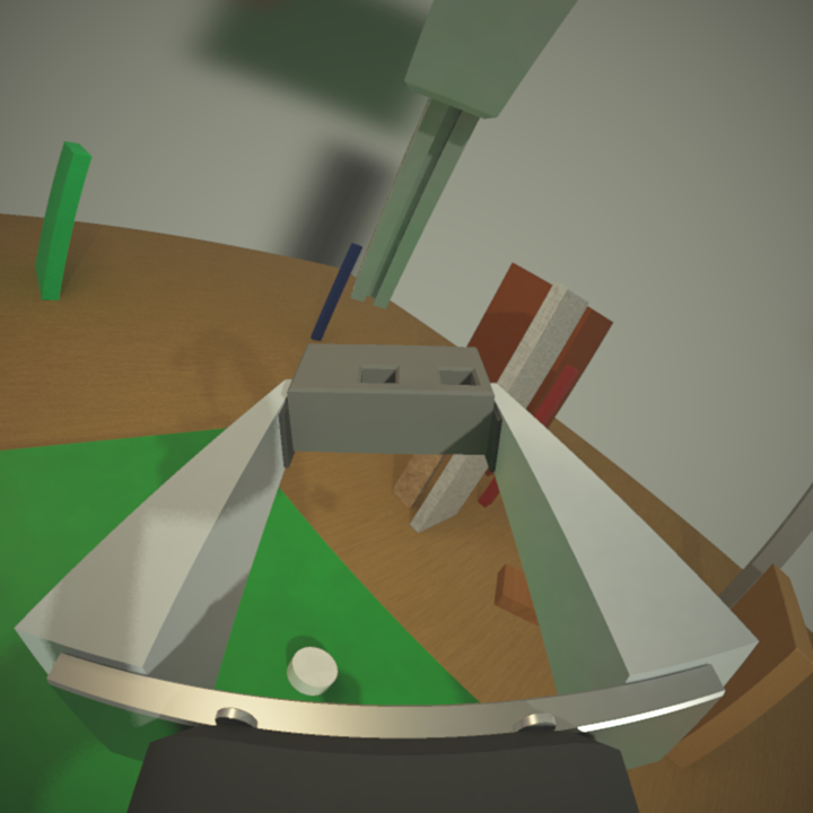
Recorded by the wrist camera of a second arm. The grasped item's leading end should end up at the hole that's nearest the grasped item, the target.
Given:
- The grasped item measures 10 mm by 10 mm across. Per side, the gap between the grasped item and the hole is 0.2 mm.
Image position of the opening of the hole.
(378, 373)
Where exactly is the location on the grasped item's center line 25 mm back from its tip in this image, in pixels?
(400, 222)
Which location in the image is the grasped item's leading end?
(371, 291)
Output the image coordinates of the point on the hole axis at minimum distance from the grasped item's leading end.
(379, 290)
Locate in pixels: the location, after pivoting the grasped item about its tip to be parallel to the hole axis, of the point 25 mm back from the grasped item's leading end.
(371, 201)
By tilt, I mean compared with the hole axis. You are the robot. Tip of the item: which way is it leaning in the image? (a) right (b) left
b
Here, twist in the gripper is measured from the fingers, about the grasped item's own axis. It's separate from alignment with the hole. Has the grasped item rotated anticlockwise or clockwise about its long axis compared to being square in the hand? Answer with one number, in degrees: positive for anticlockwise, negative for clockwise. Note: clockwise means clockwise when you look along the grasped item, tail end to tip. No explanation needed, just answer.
0
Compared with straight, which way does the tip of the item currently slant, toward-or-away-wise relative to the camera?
Away from the camera
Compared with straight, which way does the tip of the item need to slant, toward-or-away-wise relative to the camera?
Toward the camera
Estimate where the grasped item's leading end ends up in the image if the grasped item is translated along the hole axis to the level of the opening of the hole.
(370, 374)
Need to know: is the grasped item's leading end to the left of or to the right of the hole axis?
Left
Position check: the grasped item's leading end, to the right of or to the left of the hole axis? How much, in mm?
2 mm left
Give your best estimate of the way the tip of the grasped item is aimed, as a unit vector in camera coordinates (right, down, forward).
[-0.32, 0.49, 0.81]
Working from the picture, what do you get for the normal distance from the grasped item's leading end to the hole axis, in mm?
2
